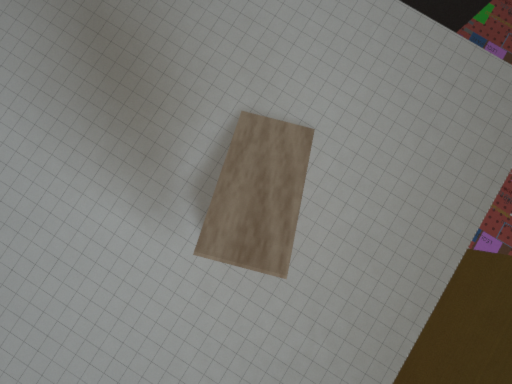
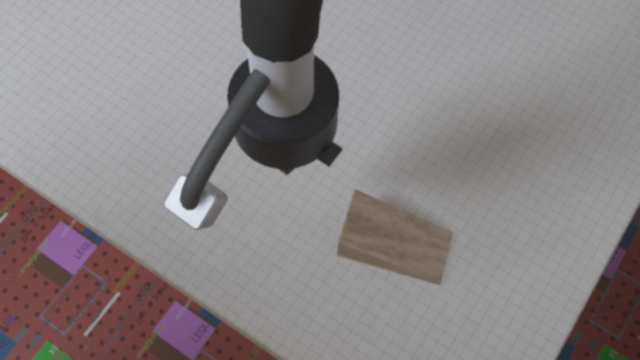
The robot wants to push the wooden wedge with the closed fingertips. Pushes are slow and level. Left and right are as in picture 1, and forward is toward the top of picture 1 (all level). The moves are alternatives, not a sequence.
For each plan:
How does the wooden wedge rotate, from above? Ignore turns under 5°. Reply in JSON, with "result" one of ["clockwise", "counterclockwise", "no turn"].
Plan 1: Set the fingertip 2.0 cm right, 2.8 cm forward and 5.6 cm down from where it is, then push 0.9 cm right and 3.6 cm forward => {"result": "no turn"}
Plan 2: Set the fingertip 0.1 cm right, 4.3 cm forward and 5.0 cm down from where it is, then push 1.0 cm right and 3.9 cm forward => {"result": "clockwise"}
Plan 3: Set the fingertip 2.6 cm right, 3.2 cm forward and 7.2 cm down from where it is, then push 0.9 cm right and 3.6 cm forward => {"result": "no turn"}
